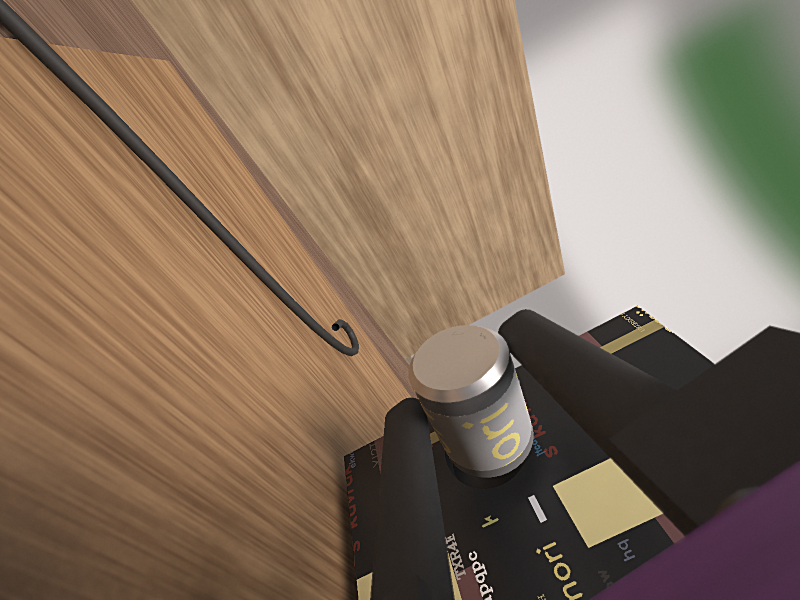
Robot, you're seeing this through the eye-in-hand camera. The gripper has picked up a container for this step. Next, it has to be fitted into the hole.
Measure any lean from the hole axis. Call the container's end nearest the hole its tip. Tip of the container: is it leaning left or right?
Left.

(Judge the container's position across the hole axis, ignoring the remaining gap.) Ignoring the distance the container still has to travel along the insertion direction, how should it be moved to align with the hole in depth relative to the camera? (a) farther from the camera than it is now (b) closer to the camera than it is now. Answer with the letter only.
a

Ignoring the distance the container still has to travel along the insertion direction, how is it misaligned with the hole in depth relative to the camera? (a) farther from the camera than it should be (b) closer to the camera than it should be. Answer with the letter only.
b

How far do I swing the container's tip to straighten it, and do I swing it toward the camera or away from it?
3°, away from the camera

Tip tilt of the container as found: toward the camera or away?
As found, the tip is tilted 3° toward the camera.

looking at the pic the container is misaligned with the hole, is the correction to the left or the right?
to the left

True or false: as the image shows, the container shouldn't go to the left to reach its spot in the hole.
False

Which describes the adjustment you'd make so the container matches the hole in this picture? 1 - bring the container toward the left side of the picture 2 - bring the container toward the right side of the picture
1
